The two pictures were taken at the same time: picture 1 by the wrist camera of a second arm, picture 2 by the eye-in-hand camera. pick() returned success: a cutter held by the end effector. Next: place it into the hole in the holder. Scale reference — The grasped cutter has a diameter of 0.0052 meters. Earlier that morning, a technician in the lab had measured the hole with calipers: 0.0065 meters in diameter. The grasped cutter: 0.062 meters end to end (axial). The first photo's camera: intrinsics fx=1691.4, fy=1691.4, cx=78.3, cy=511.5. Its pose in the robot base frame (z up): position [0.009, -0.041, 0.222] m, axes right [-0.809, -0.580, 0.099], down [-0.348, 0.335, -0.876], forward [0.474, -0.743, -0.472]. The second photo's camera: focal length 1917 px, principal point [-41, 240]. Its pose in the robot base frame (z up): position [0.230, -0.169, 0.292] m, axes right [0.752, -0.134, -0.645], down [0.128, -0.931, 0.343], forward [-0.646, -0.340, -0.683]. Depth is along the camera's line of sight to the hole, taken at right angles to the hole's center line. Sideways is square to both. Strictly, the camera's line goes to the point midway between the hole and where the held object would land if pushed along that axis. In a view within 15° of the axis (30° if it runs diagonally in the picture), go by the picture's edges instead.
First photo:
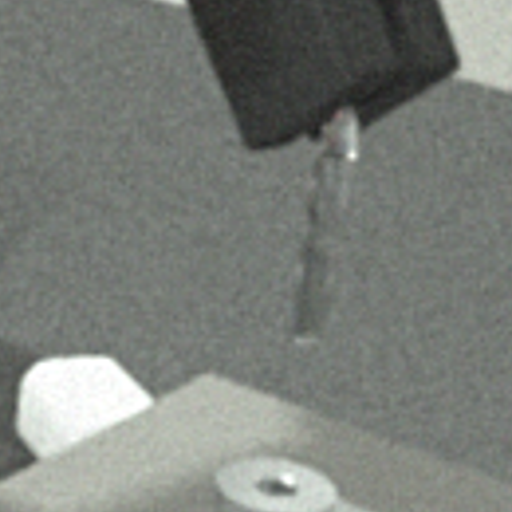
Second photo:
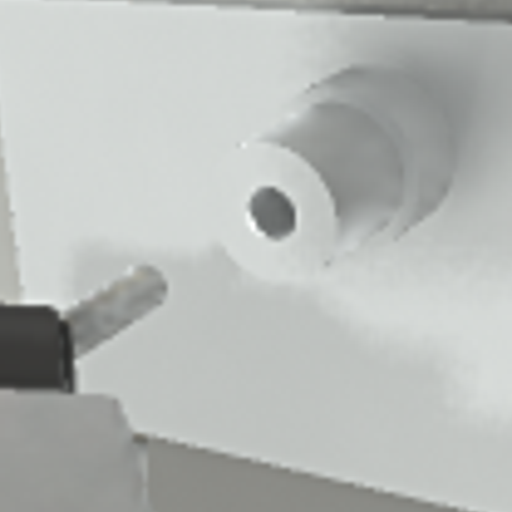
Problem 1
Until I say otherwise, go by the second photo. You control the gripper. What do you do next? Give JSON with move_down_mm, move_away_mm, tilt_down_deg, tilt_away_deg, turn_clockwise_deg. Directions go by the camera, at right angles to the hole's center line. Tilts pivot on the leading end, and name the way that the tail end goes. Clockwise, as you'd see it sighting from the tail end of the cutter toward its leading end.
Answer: {"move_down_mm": 0.4, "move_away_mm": -0.2, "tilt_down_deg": 0, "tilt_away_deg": 0, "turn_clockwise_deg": 0}
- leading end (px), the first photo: [304, 337]
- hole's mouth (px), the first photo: [276, 485]
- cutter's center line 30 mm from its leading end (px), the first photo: [339, 133]
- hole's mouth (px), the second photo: [270, 213]
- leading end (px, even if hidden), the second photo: [151, 284]
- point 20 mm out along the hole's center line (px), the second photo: [177, 271]
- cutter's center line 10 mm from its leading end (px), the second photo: [98, 317]
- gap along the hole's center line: 24.6 mm
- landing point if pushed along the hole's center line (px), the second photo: [268, 211]
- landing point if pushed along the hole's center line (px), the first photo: [277, 487]
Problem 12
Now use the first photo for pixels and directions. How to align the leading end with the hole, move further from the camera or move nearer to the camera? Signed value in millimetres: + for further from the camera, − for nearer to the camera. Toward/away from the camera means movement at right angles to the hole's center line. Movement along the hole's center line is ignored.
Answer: 0.3
